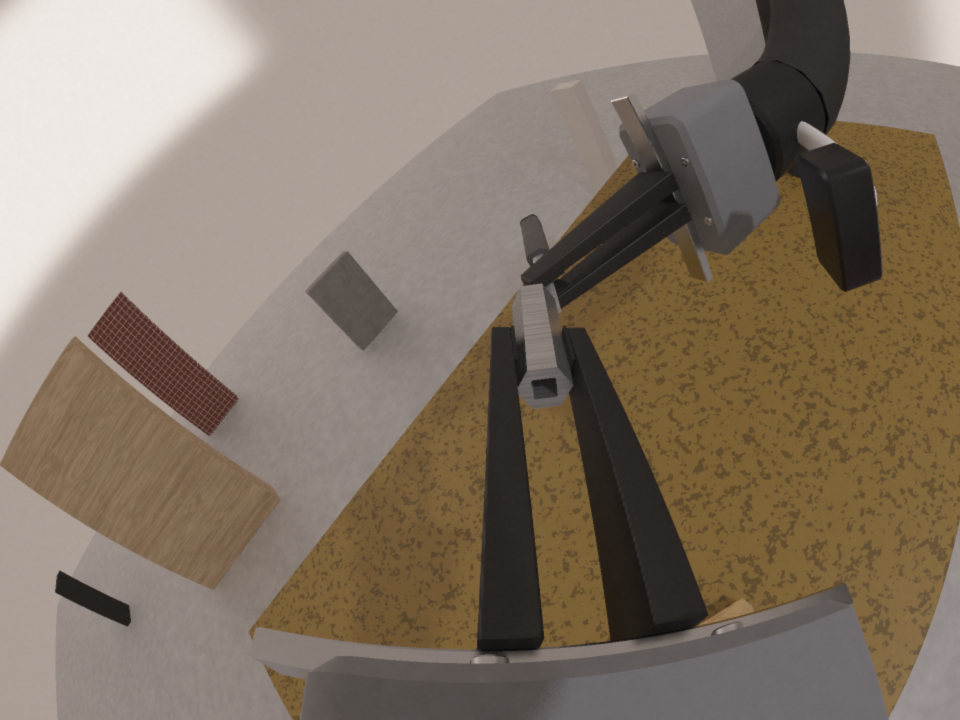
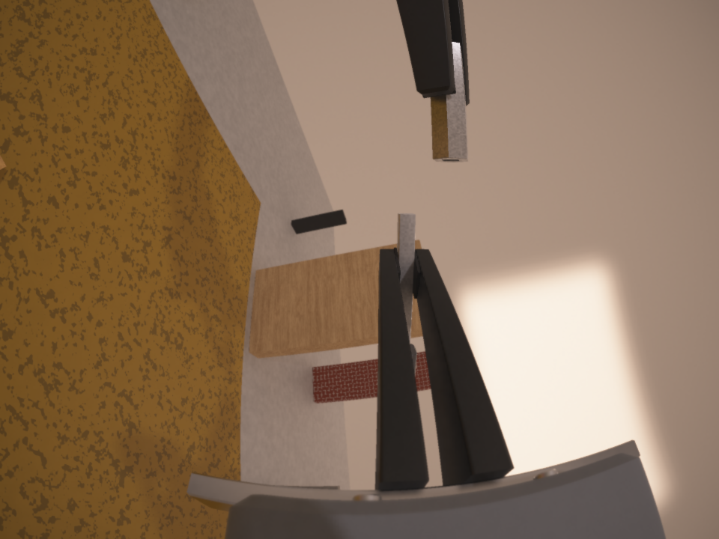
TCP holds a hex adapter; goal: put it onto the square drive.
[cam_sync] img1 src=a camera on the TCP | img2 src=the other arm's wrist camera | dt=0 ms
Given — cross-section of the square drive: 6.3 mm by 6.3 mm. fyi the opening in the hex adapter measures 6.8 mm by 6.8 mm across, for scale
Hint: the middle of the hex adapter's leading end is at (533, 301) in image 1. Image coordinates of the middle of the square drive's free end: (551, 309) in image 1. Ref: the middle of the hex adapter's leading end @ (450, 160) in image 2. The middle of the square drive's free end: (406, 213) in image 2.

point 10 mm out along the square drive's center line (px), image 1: (554, 321)
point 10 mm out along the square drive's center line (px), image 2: (406, 188)
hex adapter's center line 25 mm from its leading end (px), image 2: (448, 100)
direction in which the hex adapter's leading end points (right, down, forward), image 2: [0.02, 0.98, 0.21]
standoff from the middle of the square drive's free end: 21.9 mm
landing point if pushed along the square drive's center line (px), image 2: (449, 214)
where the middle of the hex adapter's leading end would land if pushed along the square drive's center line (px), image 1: (529, 277)
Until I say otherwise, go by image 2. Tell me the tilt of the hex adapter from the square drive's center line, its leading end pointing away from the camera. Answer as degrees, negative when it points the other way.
-1
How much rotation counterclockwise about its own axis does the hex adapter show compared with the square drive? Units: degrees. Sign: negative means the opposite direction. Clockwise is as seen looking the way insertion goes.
-22
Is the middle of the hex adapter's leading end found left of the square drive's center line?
no
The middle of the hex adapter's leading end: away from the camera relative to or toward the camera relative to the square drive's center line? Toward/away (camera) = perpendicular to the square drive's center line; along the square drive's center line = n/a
away
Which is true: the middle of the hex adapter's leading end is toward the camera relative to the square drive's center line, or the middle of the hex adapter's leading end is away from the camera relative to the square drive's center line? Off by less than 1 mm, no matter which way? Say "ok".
away
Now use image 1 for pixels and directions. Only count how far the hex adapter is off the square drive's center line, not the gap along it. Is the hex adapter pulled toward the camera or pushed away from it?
pulled
